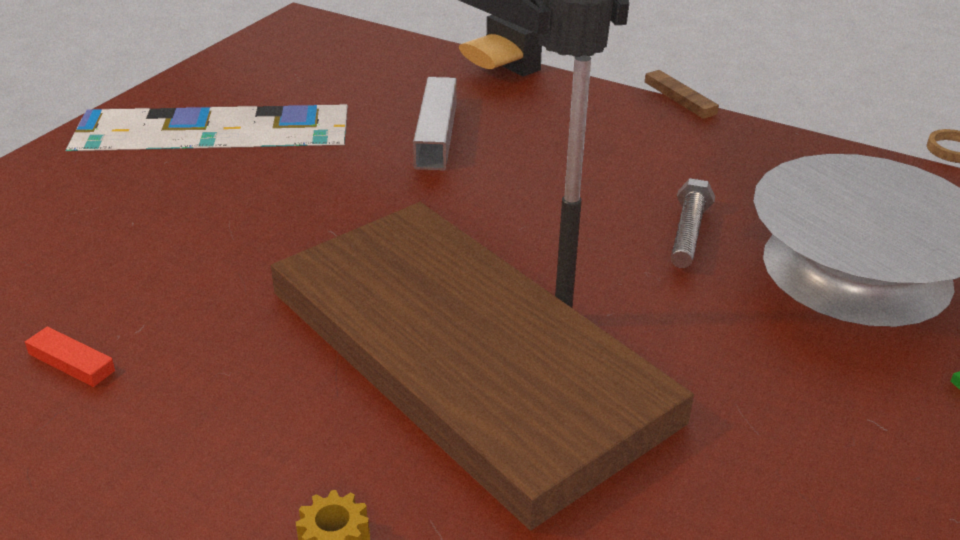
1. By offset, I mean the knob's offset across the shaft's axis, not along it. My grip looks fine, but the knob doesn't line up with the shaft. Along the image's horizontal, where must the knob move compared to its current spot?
To the right of it.
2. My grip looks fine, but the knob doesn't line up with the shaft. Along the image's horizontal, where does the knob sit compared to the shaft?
To the left of it.
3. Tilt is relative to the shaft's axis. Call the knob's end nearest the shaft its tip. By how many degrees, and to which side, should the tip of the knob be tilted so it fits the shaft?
2° to the right
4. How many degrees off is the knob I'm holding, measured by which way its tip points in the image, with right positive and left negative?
-2°
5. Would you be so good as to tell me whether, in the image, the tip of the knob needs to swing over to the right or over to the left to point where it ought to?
It needs to swing 2° over to the right.
